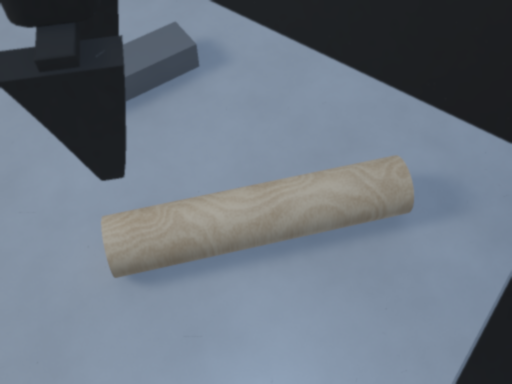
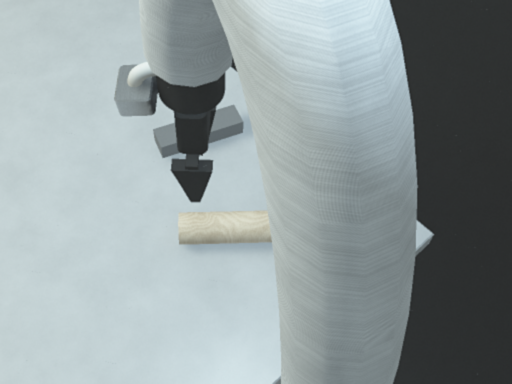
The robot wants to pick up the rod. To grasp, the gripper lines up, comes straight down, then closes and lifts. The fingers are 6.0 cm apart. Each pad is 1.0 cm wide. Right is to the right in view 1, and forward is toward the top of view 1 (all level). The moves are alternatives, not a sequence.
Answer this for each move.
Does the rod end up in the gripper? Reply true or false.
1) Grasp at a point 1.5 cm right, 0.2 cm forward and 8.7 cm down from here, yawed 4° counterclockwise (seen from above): false
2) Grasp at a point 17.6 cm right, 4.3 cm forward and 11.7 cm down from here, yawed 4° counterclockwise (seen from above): false
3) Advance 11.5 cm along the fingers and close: true
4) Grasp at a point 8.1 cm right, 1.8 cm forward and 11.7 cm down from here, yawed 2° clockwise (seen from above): true
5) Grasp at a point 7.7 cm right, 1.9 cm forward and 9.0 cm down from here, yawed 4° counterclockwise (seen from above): false
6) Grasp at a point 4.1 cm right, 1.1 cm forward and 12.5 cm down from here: true
